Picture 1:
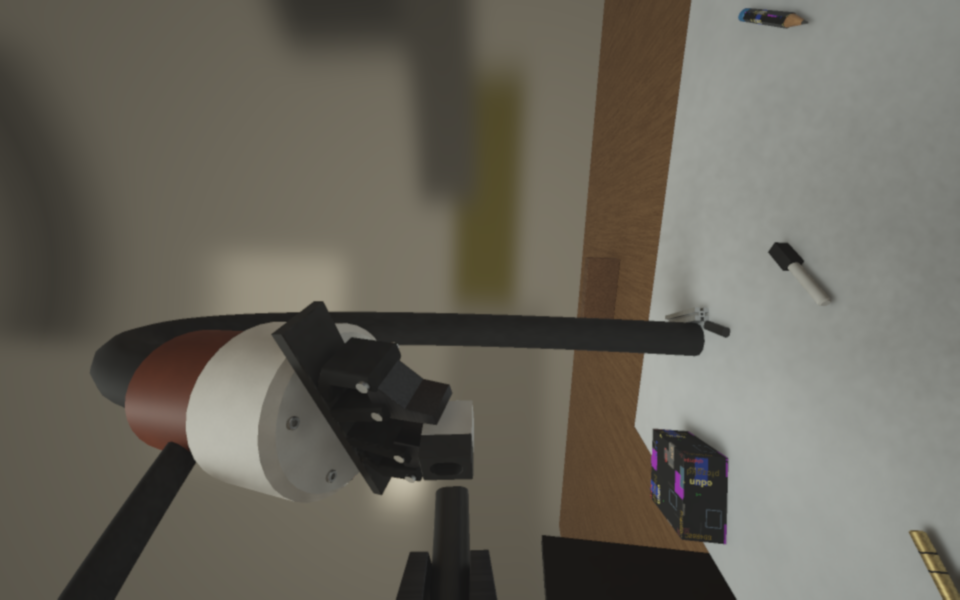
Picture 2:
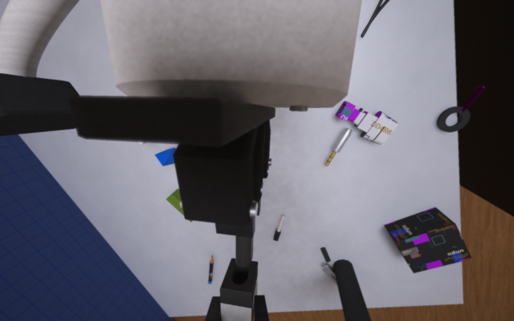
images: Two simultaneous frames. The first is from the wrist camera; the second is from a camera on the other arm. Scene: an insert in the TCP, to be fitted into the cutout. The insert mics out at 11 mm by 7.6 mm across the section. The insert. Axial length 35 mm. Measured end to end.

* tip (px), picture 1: (452, 492)
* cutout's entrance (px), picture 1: (446, 469)
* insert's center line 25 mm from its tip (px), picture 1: (450, 586)
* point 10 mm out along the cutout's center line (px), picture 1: (443, 499)
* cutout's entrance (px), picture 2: (240, 273)
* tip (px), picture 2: (244, 258)
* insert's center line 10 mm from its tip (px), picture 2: (244, 240)
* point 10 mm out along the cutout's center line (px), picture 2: (240, 257)
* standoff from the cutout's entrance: 7.2 mm
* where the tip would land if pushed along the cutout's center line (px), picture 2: (244, 269)
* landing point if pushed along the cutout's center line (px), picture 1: (453, 471)

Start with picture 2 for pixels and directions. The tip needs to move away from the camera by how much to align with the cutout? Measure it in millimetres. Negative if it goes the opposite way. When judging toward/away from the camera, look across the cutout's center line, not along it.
-2.0

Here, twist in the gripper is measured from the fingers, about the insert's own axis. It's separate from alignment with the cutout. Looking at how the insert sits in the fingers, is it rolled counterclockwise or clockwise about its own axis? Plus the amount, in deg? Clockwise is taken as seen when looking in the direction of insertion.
clockwise, 3 deg

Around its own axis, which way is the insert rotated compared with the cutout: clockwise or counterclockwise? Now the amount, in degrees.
clockwise, 3 deg

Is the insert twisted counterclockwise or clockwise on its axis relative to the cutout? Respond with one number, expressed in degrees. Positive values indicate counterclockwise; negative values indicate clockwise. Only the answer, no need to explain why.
-3

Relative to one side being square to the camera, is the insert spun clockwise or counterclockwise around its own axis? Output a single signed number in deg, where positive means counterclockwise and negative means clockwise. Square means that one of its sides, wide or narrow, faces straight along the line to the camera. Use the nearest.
-16

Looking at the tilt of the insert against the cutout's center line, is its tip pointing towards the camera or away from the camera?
towards

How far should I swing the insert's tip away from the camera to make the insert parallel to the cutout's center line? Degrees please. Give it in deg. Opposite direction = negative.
3
